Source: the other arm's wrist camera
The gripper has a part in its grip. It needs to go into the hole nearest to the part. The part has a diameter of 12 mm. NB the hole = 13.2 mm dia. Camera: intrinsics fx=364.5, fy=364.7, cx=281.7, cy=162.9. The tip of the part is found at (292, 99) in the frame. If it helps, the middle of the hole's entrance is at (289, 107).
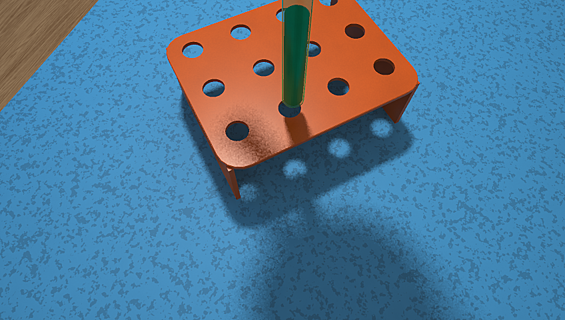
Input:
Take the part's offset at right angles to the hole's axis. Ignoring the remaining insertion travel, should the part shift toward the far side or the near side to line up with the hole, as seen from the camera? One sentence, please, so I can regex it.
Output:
It should shift toward the far side.

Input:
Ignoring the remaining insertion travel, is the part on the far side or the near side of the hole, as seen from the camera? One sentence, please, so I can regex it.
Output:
It is on the near side.
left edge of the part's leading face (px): (282, 99)
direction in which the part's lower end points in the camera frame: [0.00, 0.43, 0.90]
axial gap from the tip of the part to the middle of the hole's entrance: 12 mm
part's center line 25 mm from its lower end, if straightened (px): (295, 68)
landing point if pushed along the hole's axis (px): (292, 111)
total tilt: 1 deg
